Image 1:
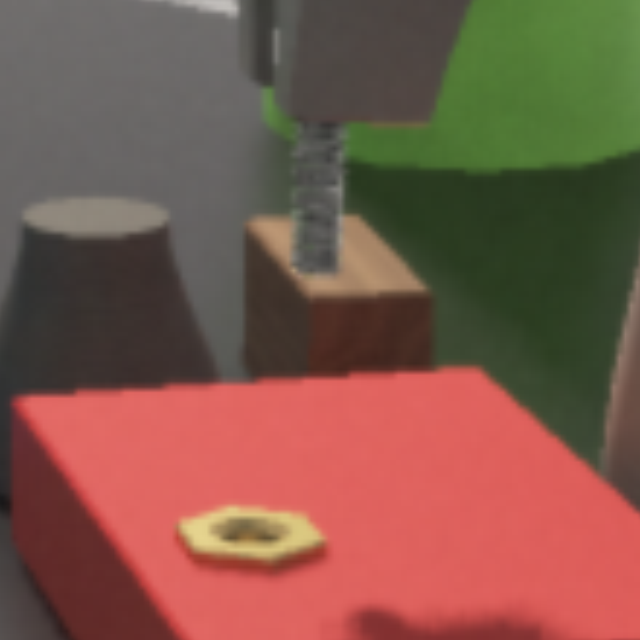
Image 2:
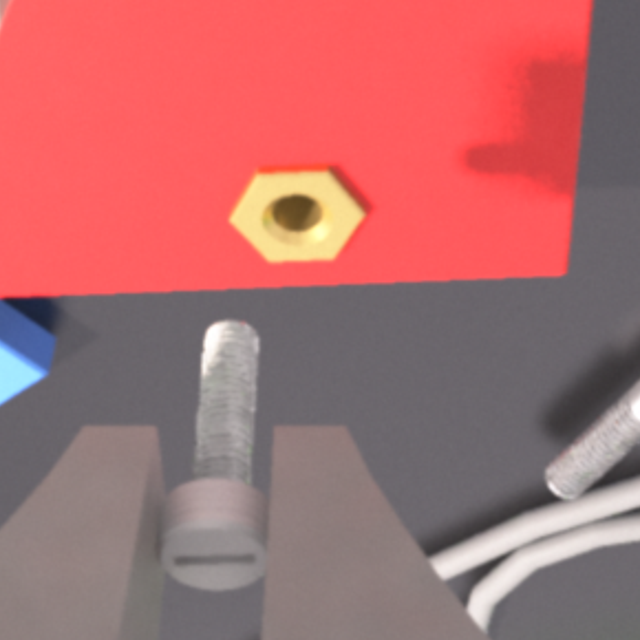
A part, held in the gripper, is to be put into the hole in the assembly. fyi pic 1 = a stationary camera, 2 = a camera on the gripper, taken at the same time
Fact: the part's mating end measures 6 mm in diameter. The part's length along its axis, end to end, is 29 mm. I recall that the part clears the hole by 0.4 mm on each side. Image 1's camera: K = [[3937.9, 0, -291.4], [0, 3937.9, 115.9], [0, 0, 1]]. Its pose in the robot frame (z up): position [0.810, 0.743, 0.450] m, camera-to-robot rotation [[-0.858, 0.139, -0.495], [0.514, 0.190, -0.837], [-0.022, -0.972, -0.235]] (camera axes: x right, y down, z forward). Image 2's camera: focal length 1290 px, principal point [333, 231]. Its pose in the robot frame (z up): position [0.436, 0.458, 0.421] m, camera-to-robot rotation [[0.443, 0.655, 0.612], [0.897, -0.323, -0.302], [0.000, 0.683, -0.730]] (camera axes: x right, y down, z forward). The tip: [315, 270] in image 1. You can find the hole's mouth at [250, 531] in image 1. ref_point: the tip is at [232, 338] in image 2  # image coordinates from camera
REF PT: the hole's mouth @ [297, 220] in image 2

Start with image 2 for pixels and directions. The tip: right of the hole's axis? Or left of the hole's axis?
left

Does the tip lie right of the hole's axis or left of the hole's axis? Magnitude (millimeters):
7 mm left

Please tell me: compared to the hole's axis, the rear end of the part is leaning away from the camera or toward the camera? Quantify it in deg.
1 degree toward

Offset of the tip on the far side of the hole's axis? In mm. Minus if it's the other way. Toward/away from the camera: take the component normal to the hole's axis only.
-8

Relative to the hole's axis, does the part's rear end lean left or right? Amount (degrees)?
0 degrees

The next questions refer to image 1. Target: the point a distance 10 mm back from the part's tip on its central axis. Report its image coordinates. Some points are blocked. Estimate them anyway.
[318, 187]

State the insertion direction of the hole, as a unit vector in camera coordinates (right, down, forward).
[0.02, 0.97, 0.23]

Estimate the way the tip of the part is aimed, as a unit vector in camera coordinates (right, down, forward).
[0.00, 0.97, 0.23]

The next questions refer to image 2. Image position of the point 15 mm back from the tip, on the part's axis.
[223, 444]

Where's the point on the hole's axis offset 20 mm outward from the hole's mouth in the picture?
[294, 331]

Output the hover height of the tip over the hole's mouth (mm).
29

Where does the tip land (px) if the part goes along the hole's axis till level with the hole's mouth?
[245, 169]

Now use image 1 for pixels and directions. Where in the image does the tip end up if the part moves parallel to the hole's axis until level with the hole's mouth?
[312, 508]

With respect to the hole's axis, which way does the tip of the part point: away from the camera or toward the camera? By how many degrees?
0 degrees
